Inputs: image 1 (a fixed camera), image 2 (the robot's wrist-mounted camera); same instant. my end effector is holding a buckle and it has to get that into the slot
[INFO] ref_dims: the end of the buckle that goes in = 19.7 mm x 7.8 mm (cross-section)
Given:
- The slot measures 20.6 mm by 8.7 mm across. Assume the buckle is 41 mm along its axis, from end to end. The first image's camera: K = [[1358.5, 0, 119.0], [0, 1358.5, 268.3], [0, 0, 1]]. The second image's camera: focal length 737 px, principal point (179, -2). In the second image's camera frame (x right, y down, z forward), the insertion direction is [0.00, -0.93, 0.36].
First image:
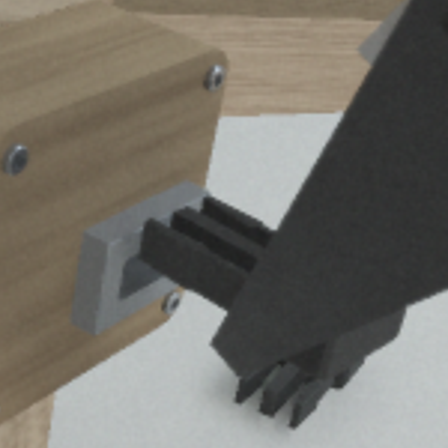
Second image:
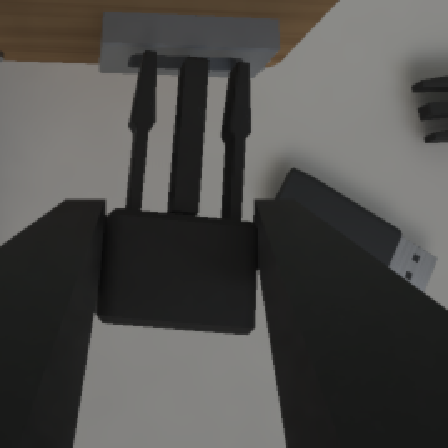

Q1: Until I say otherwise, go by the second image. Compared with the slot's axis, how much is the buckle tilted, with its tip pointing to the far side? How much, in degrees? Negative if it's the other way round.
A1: 0
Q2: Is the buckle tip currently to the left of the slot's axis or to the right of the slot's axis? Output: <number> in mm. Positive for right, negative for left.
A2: 1.6
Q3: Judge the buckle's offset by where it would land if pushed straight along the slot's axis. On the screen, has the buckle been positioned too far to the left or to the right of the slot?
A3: It has been positioned too far to the right.
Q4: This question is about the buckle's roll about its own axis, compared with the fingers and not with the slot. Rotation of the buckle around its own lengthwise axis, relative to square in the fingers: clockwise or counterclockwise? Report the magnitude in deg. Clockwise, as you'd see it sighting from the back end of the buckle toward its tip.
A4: 9 degrees clockwise
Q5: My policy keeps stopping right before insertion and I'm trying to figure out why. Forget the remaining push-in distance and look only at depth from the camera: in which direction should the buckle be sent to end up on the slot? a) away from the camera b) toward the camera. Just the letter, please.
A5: a
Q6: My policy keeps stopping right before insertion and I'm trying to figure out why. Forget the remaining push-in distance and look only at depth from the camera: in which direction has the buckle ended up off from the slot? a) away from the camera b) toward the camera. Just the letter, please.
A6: b
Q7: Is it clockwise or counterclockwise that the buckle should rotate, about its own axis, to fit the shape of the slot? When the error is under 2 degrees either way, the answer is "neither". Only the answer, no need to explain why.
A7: neither
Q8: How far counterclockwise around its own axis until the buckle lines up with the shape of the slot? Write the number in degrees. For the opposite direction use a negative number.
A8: 1
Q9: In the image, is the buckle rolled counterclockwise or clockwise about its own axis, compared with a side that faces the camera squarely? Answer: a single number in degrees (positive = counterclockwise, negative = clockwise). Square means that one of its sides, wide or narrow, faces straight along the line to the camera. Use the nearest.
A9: -8
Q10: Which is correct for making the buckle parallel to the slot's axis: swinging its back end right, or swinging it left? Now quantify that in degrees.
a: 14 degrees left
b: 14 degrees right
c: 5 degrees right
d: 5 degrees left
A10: c
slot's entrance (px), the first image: (155, 262)
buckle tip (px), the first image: (174, 226)
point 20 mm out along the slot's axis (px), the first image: (247, 310)
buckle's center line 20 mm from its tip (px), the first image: (264, 277)
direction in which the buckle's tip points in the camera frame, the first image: [-0.73, -0.44, 0.53]
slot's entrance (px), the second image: (185, 62)
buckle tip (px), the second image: (194, 62)
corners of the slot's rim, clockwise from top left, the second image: (130, 54), (245, 58), (235, 71), (126, 67)
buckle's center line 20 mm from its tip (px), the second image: (184, 182)
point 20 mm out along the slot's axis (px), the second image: (185, 175)
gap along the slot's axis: 2.3 mm
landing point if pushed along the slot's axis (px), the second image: (194, 49)
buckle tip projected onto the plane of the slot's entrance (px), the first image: (164, 221)
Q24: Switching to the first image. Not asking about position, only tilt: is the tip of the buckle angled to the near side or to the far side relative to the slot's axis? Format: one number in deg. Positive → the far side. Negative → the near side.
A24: 4
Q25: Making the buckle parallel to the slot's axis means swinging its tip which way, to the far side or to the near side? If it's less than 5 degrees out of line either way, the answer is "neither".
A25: neither
